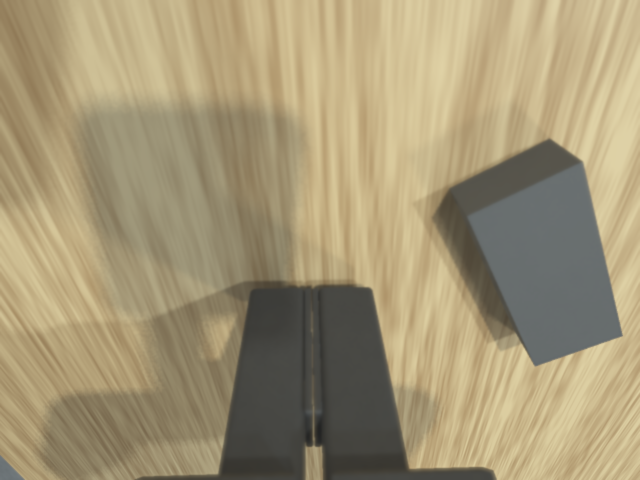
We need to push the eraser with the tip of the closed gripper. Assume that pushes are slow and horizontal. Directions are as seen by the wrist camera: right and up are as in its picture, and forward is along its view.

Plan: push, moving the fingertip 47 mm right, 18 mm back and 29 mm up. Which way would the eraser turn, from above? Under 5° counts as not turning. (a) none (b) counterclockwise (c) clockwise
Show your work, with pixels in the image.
The push goes from [311, 305] to [545, 175].
In the image, it goes mostly right.
The center of mass is at [541, 266].
The push's line passes above the center of mass.
Pushing right, above the center of mass, turns it clockwise.
Answer: c
